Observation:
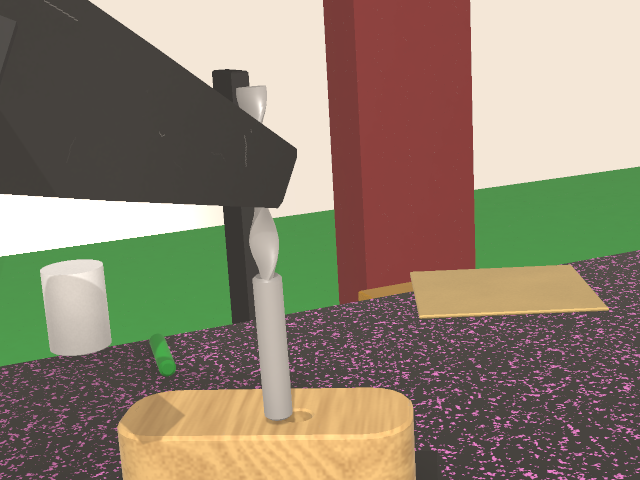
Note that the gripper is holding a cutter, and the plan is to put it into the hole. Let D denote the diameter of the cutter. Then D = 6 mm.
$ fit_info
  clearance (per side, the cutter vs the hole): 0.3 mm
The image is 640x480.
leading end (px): (278, 415)
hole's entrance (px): (297, 415)
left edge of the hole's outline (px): (282, 416)
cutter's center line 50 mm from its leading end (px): (259, 184)
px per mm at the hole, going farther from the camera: 1.9
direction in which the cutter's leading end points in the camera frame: [0.07, 0.96, 0.27]
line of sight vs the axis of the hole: 67°
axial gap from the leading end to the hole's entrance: 1.7 mm
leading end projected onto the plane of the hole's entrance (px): (279, 423)

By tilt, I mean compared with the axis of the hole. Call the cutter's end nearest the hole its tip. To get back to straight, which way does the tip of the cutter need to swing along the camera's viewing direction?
Toward the camera

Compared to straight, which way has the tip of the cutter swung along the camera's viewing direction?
Away from the camera

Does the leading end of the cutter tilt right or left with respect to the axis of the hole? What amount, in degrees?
right, 1°

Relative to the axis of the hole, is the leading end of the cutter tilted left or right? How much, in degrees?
right, 1°

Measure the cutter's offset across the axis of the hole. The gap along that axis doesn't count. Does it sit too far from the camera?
No.

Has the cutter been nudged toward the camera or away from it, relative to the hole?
Toward it
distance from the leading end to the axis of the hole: 5.2 mm
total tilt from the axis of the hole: 2°
